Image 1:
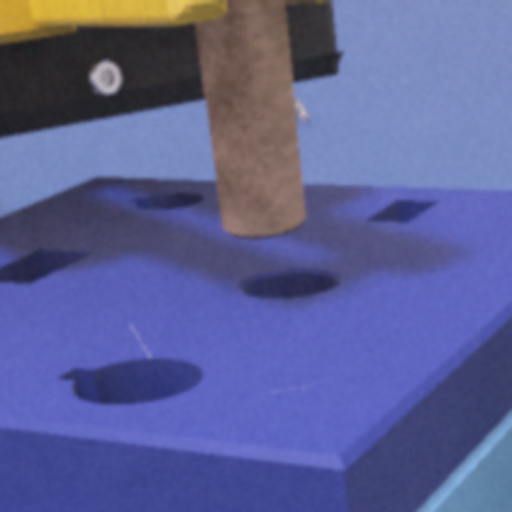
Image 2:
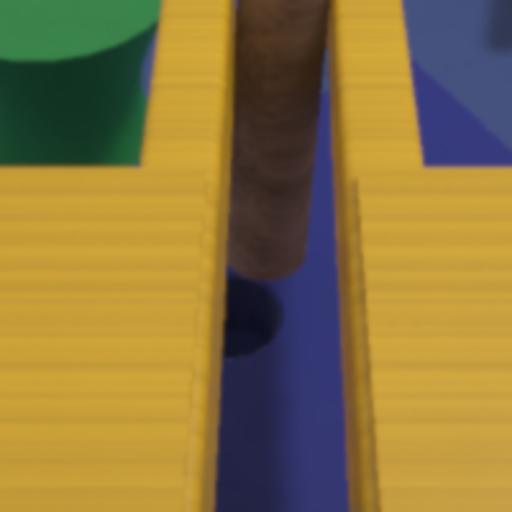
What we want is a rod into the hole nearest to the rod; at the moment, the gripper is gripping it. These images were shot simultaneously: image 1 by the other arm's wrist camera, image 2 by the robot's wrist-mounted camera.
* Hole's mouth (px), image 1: [290, 283]
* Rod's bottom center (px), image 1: [264, 226]
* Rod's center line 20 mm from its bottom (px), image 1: [243, 39]
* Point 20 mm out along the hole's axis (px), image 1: [274, 105]
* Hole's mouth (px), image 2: [231, 314]
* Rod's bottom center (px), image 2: [264, 254]
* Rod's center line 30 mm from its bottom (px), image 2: [280, 36]
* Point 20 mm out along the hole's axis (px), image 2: [227, 187]
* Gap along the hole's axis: 7.7 mm
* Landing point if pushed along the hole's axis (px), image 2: [264, 300]
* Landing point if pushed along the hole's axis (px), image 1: [270, 293]

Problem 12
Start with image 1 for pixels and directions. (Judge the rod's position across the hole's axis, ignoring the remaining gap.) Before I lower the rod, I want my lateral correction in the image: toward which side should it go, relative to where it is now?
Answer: The right.

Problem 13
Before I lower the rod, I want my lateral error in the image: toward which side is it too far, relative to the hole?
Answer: The left.

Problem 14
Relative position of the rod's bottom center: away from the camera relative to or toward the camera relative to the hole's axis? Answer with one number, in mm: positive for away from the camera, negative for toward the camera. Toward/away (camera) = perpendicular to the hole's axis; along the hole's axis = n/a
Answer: -3.7

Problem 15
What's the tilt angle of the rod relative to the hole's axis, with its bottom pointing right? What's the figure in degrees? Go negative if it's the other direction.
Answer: 1

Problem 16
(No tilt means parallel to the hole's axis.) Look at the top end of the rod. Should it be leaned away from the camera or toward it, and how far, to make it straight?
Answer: Away from the camera, 5 degrees

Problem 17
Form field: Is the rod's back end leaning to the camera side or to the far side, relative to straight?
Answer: The back end leans 5° to the camera side.
